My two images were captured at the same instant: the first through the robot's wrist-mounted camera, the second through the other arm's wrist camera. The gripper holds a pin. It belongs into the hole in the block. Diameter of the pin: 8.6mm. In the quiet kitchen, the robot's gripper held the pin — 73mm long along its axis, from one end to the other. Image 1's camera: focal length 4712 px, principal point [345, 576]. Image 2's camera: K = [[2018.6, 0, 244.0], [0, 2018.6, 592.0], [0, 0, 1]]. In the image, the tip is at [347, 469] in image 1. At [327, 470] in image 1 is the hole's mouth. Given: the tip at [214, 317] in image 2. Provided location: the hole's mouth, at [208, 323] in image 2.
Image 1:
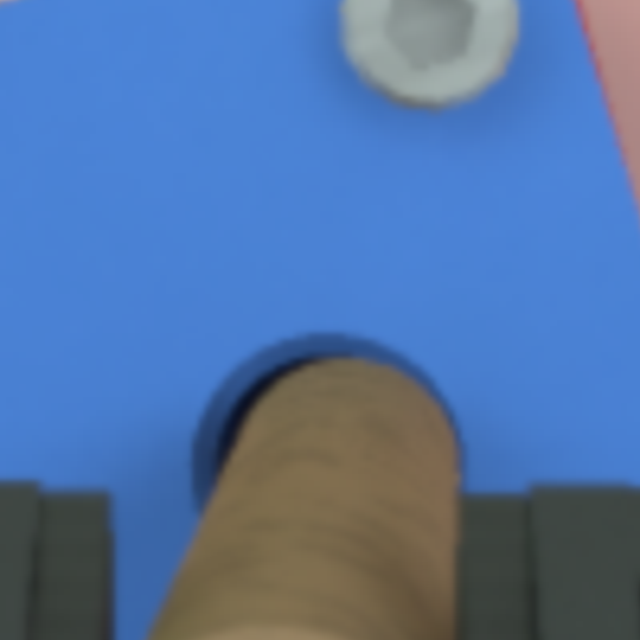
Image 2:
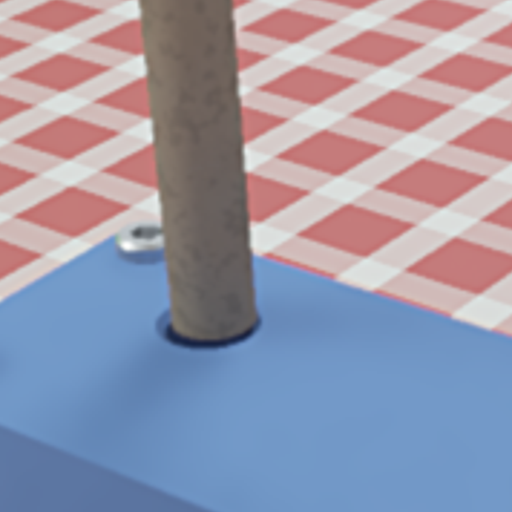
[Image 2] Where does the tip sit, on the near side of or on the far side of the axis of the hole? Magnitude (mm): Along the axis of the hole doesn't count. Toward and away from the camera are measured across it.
0 mm

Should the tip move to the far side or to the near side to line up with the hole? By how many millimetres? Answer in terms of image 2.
0 mm

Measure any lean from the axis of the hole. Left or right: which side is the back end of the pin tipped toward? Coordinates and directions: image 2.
Left
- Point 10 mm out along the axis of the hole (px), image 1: [327, 503]
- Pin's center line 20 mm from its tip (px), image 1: [333, 532]
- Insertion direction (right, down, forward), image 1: [0.00, -0.15, 0.99]
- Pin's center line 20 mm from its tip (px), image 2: [197, 130]
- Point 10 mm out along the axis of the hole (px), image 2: [203, 231]
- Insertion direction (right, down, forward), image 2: [0.04, 0.80, 0.60]
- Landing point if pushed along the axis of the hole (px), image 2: [214, 320]
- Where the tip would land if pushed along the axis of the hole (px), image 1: [347, 468]

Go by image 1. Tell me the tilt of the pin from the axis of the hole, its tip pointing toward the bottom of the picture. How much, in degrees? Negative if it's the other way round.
0.9
